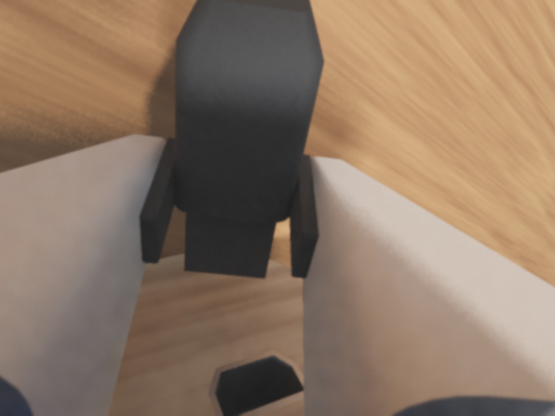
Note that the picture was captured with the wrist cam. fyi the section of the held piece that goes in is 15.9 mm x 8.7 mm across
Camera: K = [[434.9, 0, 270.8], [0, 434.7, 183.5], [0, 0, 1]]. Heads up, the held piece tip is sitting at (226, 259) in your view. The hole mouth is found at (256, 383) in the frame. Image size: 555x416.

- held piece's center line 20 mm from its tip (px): (235, 182)
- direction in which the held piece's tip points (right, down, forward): [-0.14, 0.78, 0.61]
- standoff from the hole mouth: 15.5 mm
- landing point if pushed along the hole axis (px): (221, 311)
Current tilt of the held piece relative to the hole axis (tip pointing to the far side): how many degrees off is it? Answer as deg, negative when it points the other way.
6
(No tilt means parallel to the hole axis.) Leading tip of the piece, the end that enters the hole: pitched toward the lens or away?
Away
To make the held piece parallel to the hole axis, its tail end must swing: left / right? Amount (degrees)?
1 degree left
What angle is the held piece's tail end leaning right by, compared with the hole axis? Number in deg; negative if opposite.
1
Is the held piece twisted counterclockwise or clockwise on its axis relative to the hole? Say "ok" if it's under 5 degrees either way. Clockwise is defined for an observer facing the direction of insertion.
clockwise
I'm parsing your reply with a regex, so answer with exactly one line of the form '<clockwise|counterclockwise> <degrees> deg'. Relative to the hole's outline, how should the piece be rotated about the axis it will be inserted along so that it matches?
counterclockwise 25 deg
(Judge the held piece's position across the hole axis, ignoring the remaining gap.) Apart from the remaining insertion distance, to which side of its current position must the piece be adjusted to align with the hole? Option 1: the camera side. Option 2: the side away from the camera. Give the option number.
1
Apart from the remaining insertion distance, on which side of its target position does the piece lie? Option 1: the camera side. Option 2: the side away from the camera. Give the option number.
2
